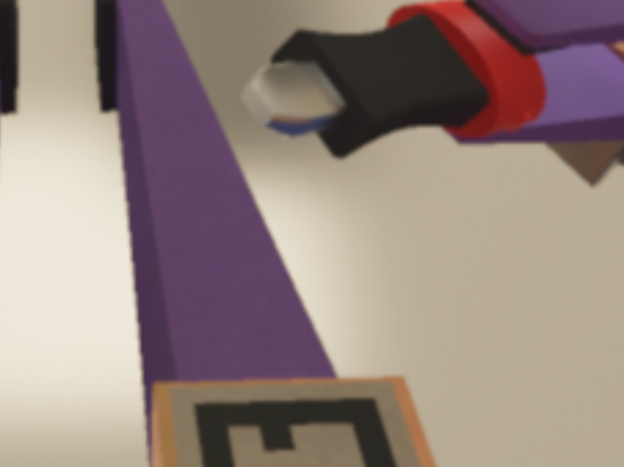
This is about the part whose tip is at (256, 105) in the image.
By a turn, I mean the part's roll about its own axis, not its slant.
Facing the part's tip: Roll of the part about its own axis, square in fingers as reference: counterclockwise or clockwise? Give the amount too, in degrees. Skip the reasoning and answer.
clockwise, 10 degrees

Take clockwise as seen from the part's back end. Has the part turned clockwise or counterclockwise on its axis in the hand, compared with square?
counterclockwise
